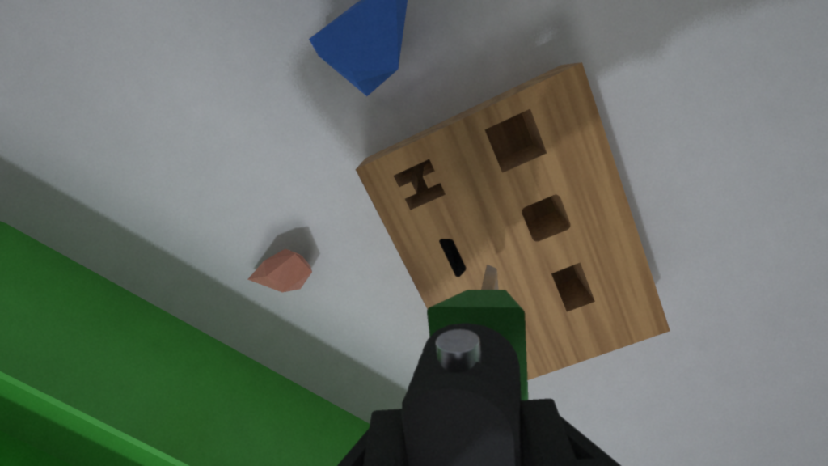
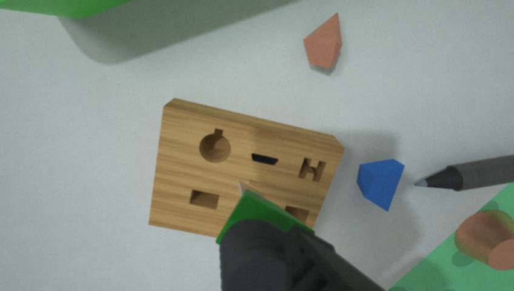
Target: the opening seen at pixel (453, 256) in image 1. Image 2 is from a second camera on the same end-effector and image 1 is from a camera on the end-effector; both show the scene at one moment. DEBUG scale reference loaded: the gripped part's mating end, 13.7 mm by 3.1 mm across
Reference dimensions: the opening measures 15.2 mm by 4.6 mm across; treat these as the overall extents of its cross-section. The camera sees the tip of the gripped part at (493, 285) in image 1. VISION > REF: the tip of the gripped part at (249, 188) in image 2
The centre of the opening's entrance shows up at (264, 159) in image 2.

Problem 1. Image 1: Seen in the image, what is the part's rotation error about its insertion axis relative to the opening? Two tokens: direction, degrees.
clockwise 19
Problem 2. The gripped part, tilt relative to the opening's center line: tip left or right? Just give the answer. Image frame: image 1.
Right
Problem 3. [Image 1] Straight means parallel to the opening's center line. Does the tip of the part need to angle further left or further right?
Further left
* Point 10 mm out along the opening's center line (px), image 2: (265, 167)
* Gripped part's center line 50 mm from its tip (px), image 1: (475, 393)
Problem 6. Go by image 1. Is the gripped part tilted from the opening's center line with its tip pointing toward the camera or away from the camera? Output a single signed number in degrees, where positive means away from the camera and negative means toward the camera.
3
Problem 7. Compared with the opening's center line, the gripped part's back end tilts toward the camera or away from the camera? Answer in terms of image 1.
Toward
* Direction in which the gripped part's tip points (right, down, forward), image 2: [-0.14, -0.23, 0.96]
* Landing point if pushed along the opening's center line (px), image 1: (486, 261)
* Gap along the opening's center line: 0.018 m
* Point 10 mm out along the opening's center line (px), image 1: (454, 269)
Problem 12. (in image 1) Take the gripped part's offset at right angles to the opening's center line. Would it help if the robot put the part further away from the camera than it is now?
No
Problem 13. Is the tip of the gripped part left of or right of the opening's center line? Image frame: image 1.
Right
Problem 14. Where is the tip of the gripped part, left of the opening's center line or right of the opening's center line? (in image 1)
Right
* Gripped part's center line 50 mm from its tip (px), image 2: (271, 250)
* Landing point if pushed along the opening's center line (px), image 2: (249, 172)
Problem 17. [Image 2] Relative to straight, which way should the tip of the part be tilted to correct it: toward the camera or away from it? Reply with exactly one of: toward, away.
toward
